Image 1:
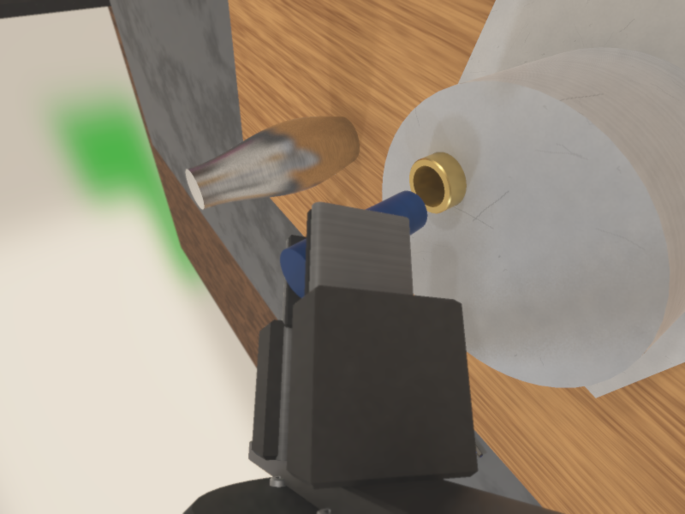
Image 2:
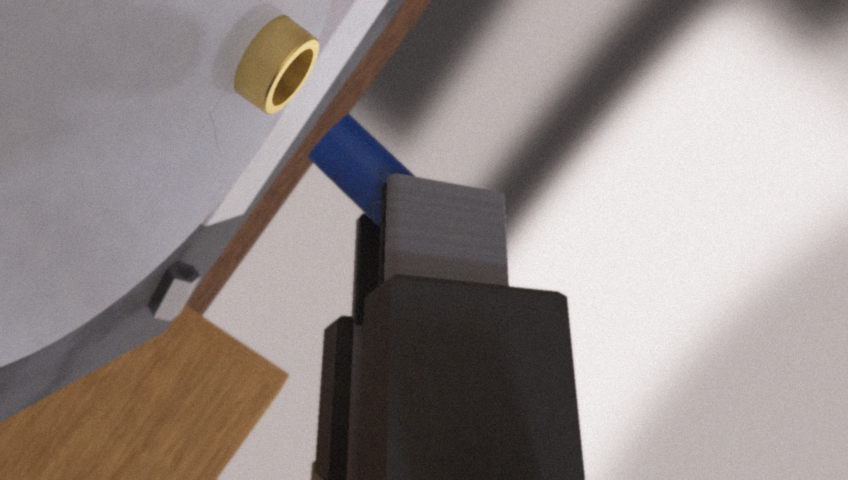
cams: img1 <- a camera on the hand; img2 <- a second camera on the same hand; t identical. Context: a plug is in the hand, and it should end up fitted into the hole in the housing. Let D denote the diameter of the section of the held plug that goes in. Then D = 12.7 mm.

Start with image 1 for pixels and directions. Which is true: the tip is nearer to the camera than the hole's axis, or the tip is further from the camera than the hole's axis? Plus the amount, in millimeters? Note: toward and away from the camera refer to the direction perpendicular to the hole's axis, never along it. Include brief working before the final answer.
Image 1: tip at (410, 210), hole at (428, 186)
Image 2: tip at (328, 136), hole at (293, 77)
Let g be the gap along the axis, d the offset away from image 1's camera, and s the offset downward in image 1
s ≈ 4.1 mm
In image 1 it looks 7.1 mm out along the axis: 0.75 g + 0.66 d - 0.01 s = 7.1
In image 2 it looks 11.3 mm out along the axis: 0.96 g - 0.2 d - 0.19 s = 11.3
Solving: g = 12.0 mm, d = -2.8 mm
Answer: 2.8 mm nearer
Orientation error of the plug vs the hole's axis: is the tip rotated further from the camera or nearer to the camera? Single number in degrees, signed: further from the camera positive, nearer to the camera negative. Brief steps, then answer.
If it were straight, the plug would be seen about 52° from end-on
It's seen about 45° from end-on
Its rear end leans 52 - 45 = 7° nearer to the camera, so its tip points further from the camera
Answer: 7
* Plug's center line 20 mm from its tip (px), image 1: (362, 238)
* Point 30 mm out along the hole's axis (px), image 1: (349, 221)
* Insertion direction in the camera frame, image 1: [0.81, -0.39, 0.44]
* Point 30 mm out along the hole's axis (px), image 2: (417, 170)
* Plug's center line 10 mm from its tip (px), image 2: (366, 171)
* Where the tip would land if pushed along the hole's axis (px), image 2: (277, 98)
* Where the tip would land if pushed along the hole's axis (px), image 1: (439, 196)
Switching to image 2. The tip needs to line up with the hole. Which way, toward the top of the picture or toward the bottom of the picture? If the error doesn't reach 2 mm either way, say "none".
Up
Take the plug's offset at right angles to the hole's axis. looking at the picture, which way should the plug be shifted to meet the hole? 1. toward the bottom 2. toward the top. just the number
2
